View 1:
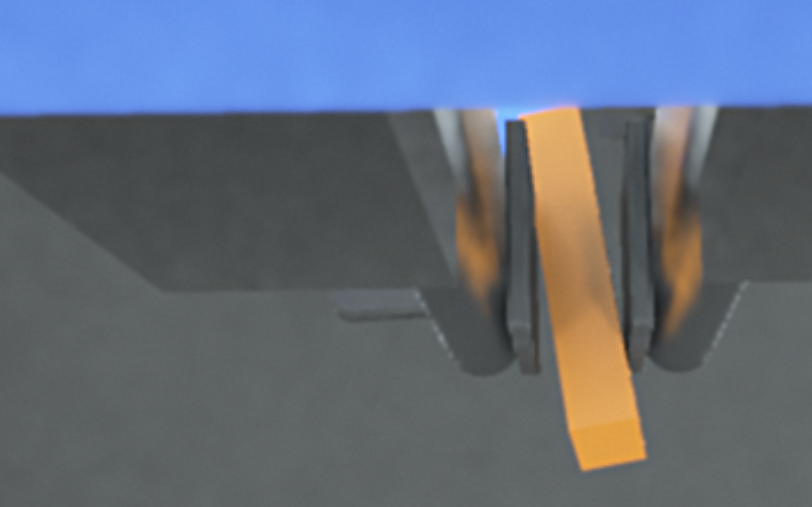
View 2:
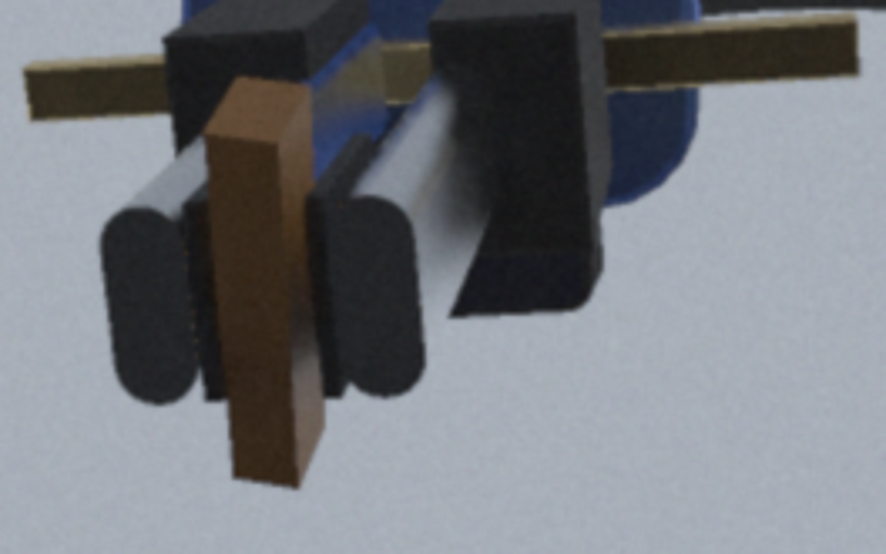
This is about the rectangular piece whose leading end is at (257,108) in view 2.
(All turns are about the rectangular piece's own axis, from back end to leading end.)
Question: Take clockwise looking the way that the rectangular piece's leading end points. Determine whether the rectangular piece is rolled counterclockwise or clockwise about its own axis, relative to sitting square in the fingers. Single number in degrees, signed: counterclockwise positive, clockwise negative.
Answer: 7.4
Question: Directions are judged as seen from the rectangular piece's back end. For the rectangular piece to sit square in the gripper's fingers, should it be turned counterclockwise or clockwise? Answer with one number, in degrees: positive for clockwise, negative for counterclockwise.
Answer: 7.4
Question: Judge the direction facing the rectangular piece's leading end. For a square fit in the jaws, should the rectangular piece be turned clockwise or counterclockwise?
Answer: Counterclockwise
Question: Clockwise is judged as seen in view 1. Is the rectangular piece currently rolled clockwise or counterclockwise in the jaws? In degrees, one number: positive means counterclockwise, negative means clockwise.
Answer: 7.4
